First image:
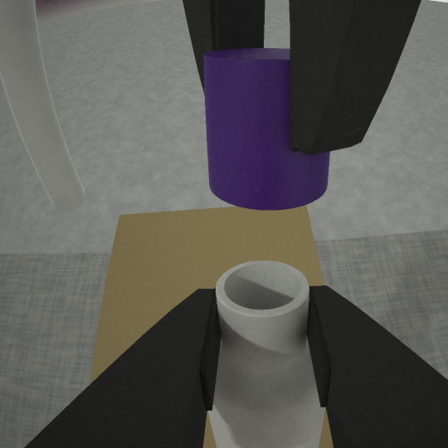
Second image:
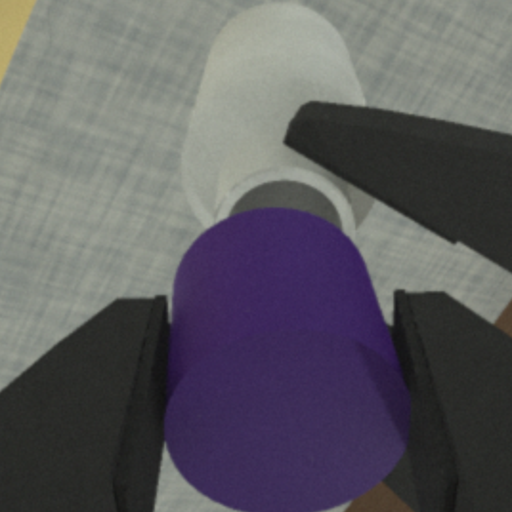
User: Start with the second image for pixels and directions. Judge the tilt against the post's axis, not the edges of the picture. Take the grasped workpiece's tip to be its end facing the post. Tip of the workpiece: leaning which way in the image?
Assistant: Left
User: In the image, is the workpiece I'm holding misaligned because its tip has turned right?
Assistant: No
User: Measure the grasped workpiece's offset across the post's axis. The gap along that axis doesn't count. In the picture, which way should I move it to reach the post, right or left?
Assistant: right
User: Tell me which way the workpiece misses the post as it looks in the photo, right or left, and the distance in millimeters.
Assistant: Left, 2.0 millimeters
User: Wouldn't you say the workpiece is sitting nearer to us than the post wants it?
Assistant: Yes
